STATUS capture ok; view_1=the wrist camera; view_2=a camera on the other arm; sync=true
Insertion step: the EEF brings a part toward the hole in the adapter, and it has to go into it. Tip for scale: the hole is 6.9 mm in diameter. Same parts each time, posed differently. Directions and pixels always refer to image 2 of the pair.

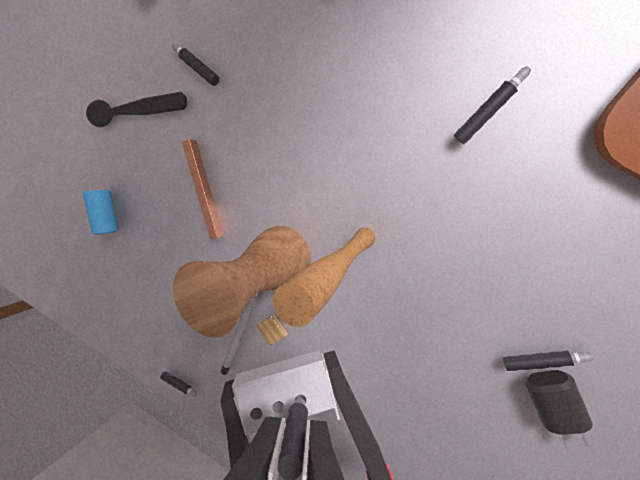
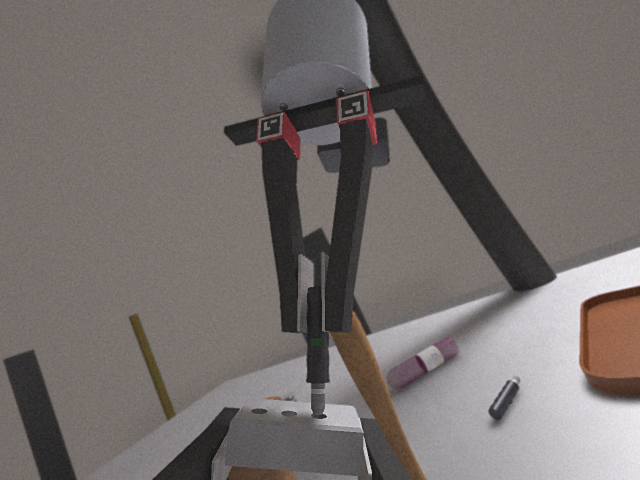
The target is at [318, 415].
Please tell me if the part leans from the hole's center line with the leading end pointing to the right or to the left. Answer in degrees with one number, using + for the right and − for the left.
4
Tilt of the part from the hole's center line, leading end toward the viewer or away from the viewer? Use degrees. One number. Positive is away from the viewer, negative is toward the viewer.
-6
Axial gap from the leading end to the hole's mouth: 1 mm

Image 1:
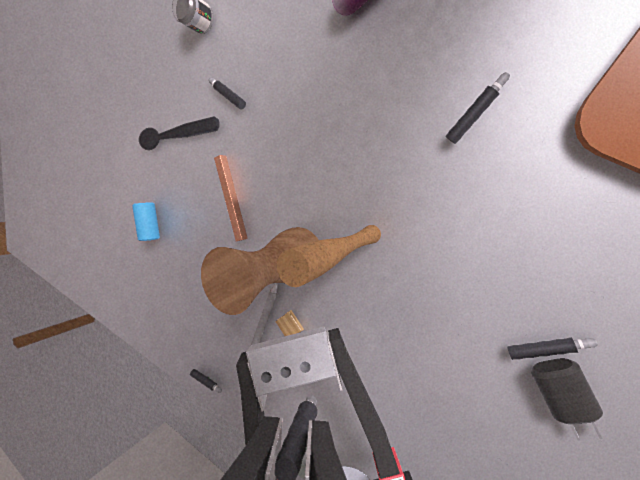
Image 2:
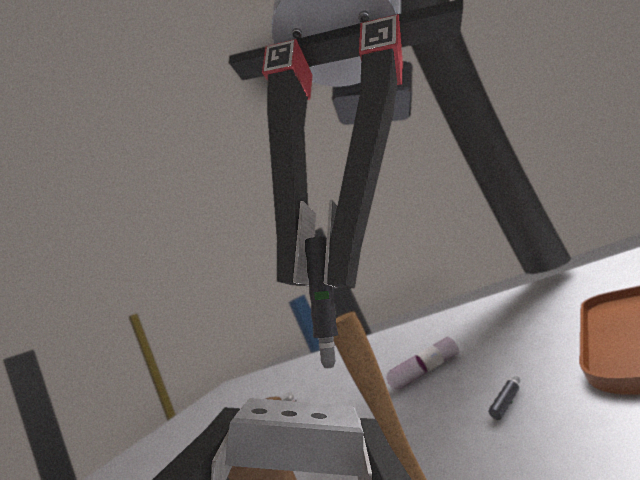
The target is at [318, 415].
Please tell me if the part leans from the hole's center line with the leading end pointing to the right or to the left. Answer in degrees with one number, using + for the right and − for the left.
10
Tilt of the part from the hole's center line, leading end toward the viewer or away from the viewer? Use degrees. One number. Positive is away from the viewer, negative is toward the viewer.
1
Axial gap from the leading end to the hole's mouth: 21 mm
